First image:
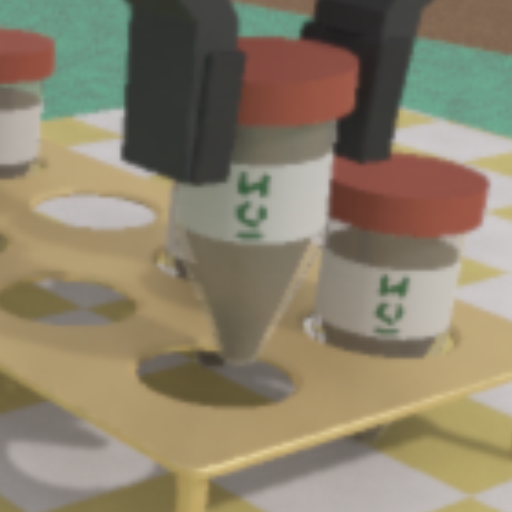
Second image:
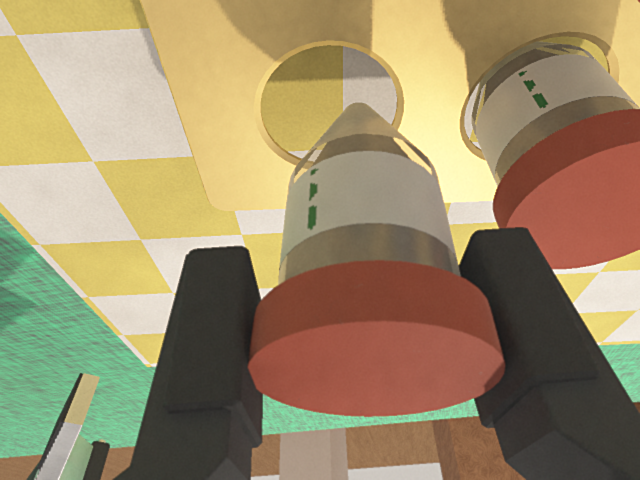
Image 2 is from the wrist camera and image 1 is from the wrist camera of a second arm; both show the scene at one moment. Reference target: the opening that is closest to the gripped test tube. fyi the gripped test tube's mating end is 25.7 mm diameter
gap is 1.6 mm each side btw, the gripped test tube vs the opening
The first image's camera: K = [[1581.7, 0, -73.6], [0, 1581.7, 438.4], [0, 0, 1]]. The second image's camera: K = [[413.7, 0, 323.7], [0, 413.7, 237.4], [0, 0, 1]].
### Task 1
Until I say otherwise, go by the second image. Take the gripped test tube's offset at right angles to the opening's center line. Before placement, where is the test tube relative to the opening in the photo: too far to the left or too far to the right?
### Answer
It's too far to the right.
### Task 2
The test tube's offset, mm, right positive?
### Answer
6.0 mm
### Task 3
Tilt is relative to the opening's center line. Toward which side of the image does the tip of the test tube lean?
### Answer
Right
